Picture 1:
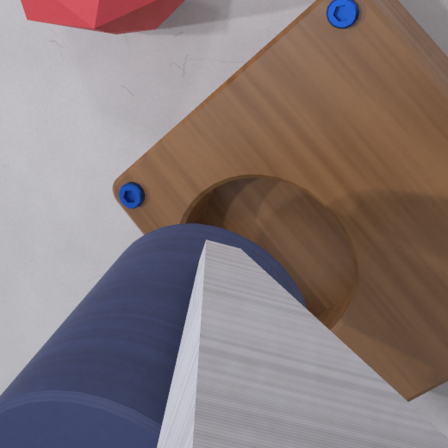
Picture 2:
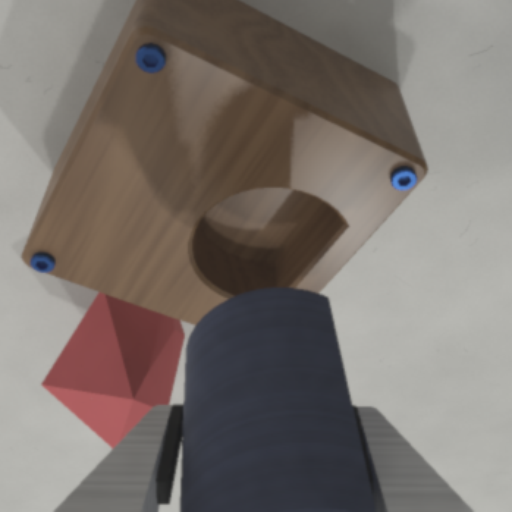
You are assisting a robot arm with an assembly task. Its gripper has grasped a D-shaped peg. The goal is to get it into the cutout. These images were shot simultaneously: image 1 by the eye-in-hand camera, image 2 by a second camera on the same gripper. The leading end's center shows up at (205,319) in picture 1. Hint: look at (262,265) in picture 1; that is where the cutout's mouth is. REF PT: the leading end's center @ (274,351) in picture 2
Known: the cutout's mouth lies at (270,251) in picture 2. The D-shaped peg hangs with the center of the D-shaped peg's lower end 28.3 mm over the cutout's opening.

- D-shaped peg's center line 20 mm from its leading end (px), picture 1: (170,387)
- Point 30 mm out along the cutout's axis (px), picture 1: (216,331)
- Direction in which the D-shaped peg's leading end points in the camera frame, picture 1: [0.31, -0.28, 0.91]
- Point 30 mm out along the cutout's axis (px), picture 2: (275,349)
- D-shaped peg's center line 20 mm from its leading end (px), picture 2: (283,430)
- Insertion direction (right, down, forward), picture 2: [-0.01, -0.60, 0.80]
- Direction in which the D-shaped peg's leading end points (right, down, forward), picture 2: [-0.06, -0.52, 0.85]
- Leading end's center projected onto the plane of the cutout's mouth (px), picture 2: (270,259)
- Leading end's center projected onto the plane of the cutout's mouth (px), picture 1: (250,260)
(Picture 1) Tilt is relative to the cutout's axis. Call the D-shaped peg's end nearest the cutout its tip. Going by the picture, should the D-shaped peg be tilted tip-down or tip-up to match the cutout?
tip-down
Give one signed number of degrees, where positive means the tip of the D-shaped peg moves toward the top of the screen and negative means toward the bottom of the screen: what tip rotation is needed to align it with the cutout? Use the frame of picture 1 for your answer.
-4
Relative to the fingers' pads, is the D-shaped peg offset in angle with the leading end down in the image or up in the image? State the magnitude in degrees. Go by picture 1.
4° up
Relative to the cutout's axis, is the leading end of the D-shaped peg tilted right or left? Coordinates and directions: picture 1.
Left
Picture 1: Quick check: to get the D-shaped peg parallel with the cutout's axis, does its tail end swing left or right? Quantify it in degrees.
4° left
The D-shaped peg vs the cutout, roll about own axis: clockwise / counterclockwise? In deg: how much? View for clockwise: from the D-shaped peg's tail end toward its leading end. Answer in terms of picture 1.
30° counterclockwise
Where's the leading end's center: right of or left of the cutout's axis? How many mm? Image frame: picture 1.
2.8 mm left
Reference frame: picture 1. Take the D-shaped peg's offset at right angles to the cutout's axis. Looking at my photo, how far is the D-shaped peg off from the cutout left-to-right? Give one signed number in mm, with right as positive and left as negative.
-2.8 mm
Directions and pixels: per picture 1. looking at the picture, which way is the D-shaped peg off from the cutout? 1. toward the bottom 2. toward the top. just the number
2
